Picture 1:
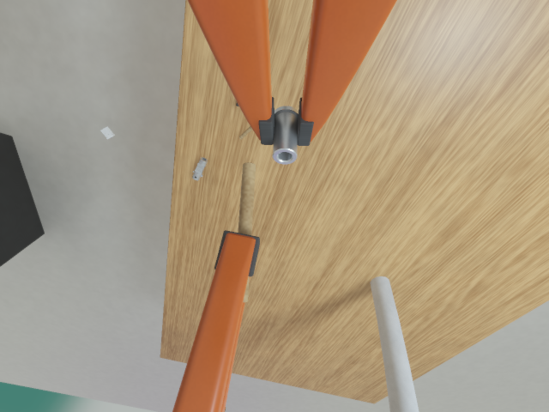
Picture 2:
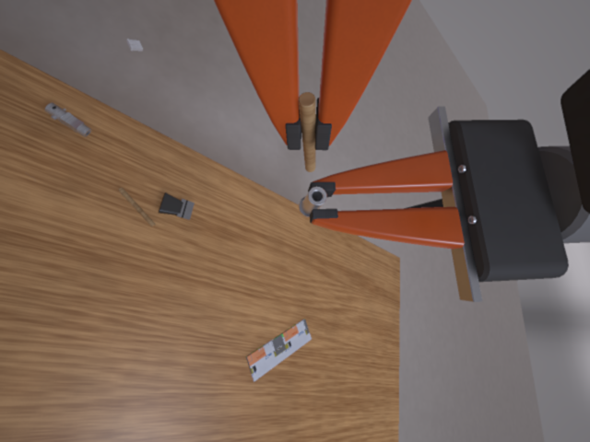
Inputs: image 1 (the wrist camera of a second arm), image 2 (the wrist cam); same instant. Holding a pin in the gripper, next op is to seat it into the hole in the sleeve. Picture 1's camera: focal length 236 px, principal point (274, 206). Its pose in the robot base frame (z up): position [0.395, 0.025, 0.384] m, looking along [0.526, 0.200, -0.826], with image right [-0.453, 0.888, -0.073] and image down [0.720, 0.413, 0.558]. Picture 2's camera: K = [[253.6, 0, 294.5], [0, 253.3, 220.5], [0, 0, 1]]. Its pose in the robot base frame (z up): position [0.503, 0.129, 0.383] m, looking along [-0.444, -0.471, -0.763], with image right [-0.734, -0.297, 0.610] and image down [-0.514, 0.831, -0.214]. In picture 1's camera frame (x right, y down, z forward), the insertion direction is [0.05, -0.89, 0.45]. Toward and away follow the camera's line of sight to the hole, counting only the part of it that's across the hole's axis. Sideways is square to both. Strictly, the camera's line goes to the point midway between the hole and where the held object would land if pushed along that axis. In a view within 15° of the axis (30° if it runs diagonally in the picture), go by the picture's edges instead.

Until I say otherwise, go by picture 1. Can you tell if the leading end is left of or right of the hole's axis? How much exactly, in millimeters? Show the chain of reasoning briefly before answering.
Leading end at (249, 164), hole at (284, 157)
Gap along the axis ≈ 2.1 mm
Pushed straight in, it lands at (249, 161)
Its miss has a component of 34.6 px left
Scale that way ≈ 2.11 px/mm
Offset = 34.6 / 2.11 = 16.4 mm
Final answer: 16.4 mm left

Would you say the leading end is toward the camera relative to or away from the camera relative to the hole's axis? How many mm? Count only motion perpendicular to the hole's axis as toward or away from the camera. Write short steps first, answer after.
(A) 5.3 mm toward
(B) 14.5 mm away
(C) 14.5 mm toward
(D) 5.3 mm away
Picture 1: leading end at (249, 164), hole at (284, 157)
Picture 2: leading end at (310, 167), hole at (317, 195)
Let g be the gap along the axis, d the offset away from picture 1's camera, and s the offset to the right in picture 1
s ≈ -16.4 mm
In picture 1 it looks 4.0 mm out along the axis: 0.78 g + 0.62 d + 0.06 s = 4.0
In picture 2 it looks -13.6 mm across the axis (right is positive): -0.83 d + 0.56 s = -13.6
Solving: g = 2.2 mm, d = 5.3 mm
Final answer: D

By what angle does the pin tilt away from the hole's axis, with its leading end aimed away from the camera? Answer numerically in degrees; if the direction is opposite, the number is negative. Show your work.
Leading end at (249, 164)
30 mm back along its center line: (245, 227)
If it were straight, that would be at (242, 222)
The difference has a component of 5.8 px away from the camera
At about 0.86 px/mm, that's 5.8 / 0.86 = 6.7 mm
Its tail end leans asin(6.7 / 30) = 13° that way, so its leading end points toward the camera
Final answer: -13

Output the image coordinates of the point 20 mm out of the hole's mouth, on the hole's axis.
(283, 194)

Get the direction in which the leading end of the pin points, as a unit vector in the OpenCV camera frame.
[0.04, -0.97, 0.24]

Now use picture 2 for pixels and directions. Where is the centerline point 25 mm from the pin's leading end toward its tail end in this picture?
(309, 147)

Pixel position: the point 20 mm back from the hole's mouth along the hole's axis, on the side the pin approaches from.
(326, 183)

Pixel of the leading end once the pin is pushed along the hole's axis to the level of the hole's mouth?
(309, 169)

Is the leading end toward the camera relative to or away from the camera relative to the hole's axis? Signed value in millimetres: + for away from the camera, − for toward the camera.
12.0
